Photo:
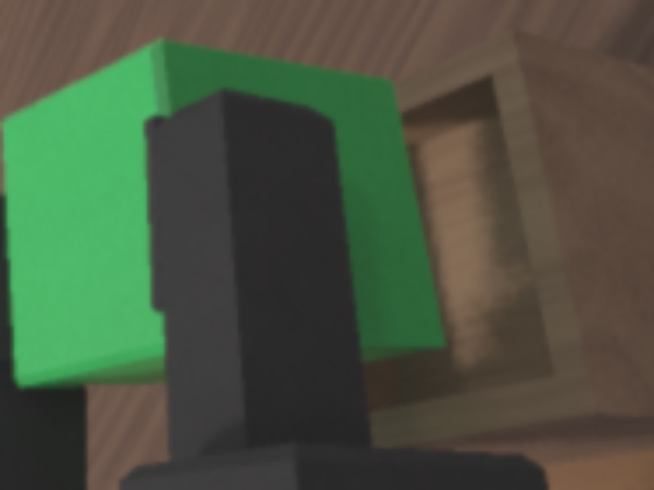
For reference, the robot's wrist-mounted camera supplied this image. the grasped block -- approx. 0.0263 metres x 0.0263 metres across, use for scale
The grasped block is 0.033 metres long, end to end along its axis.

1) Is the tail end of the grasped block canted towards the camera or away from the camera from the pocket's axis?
towards

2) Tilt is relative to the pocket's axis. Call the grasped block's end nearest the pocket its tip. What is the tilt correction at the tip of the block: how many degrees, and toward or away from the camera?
4.9° toward the camera

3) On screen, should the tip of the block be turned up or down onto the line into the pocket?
down

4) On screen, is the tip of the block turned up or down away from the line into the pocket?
up

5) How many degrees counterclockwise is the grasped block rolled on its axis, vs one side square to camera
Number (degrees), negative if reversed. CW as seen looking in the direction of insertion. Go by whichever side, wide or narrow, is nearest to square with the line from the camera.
14.5

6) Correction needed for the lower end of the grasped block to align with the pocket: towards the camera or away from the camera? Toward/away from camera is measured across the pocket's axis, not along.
towards

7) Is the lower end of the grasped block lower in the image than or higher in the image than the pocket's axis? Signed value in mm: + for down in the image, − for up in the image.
-0.3

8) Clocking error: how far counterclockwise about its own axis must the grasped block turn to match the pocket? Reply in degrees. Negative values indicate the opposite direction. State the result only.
1.5
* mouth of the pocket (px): (412, 250)
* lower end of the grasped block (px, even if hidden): (327, 234)
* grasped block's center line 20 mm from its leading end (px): (186, 224)
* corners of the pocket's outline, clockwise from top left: (304, 155), (491, 73), (554, 375), (336, 419)
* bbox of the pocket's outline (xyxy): [304, 73, 554, 419]
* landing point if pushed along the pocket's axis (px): (384, 243)
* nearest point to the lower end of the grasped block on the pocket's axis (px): (355, 241)
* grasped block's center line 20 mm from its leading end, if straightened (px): (176, 211)
